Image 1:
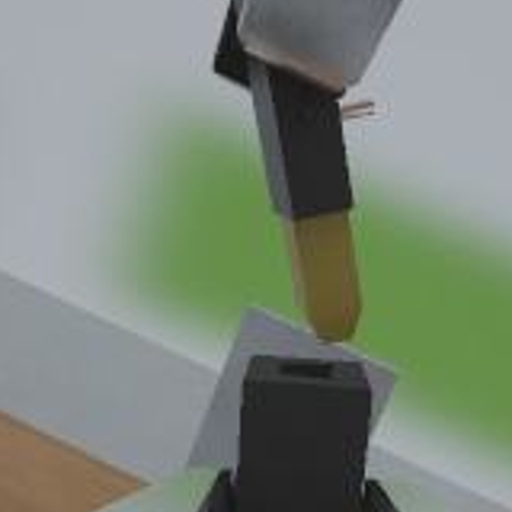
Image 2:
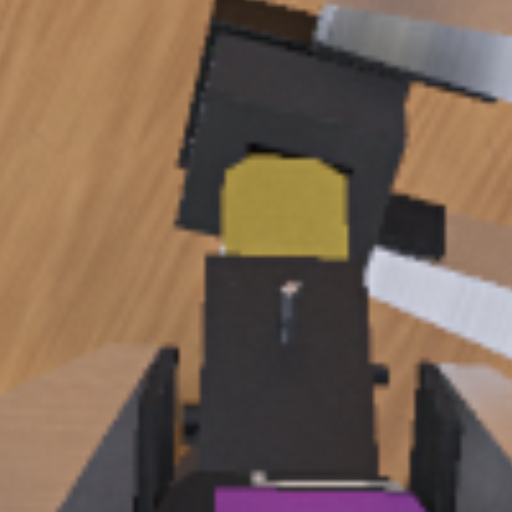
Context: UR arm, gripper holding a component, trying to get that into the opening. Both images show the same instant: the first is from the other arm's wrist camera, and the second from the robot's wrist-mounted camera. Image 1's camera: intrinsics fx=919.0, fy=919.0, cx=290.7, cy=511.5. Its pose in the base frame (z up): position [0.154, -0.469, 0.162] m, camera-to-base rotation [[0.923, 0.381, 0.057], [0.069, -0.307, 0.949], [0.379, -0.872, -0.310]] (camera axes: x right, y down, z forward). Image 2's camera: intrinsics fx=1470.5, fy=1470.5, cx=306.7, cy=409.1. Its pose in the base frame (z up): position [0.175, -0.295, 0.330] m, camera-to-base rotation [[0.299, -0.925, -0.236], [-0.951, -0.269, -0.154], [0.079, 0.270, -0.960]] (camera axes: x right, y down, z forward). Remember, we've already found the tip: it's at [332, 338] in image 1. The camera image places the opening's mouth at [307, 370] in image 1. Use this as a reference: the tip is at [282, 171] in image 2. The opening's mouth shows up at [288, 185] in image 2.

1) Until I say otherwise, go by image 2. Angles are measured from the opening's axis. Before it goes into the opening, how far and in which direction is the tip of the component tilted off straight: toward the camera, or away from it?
15° toward the camera
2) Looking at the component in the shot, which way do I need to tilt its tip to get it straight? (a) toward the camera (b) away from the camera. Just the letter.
b
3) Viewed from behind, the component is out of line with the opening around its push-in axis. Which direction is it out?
Counterclockwise
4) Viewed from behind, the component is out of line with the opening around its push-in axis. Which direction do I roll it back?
Clockwise
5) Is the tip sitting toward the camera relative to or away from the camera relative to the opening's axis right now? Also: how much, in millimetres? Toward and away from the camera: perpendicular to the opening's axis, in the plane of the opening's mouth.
toward, 4 mm
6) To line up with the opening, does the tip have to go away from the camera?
yes
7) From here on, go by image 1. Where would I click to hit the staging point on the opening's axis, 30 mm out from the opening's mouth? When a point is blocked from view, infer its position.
[321, 181]
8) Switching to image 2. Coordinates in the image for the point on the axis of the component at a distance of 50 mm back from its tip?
[285, 478]
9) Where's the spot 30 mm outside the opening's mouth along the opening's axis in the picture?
[281, 294]
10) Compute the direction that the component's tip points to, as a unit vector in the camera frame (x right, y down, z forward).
[-0.02, -0.75, 0.66]
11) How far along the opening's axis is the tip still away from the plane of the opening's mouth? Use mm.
5 mm
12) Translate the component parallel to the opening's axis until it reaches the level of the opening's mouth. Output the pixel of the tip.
[283, 154]
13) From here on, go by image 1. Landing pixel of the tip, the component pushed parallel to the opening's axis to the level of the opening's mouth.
[330, 370]
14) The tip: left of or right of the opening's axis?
right
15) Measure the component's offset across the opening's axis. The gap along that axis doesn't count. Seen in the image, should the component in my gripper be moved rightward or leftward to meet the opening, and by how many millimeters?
Leftward, 4 mm
